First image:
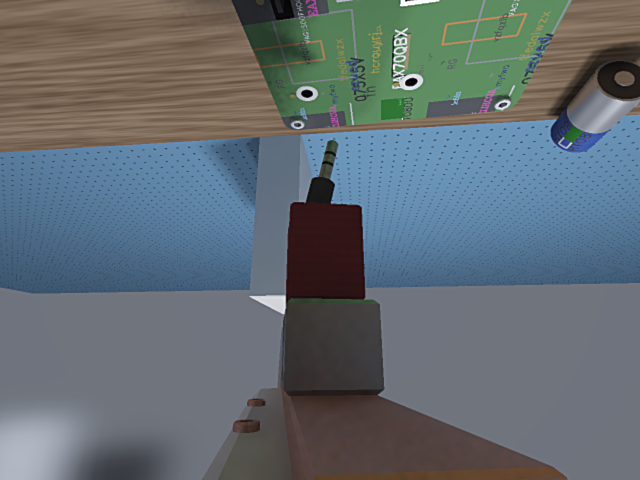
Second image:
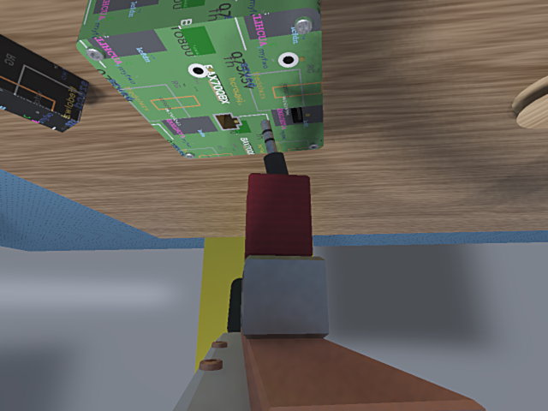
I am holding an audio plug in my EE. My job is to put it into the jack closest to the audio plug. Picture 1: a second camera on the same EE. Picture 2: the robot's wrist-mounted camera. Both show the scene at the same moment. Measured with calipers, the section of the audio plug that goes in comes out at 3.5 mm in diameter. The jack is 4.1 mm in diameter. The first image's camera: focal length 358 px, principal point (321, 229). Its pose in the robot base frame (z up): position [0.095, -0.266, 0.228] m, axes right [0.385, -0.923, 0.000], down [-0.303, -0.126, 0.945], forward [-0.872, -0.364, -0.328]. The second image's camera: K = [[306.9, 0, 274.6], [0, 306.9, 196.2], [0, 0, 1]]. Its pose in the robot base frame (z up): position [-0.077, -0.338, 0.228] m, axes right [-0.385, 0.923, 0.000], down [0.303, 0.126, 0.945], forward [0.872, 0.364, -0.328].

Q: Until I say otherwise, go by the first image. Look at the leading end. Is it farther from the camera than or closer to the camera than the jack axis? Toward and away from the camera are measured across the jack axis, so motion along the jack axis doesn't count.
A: Closer

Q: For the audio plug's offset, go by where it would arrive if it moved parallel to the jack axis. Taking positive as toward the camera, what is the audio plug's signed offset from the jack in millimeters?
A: +5.1 mm

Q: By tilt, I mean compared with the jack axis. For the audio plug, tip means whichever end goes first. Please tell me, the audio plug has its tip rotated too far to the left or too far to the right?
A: Too far to the right.

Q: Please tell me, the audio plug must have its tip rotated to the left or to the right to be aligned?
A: To the left.

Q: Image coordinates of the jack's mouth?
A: (307, 93)

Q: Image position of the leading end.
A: (333, 142)

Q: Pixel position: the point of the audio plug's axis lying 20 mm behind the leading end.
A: (318, 201)

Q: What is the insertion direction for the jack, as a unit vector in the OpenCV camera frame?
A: [0.00, -0.94, 0.33]

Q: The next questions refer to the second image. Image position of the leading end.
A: (264, 121)

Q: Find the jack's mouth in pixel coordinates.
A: (288, 60)

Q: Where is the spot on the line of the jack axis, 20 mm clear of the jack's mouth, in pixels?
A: (289, 107)

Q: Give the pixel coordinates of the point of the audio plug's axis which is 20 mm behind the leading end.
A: (277, 173)

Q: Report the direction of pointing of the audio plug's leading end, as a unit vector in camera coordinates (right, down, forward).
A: [-0.22, -0.93, 0.30]

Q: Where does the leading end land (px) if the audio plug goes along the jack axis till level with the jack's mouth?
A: (265, 70)

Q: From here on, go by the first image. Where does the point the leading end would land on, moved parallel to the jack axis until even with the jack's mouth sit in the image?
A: (332, 82)
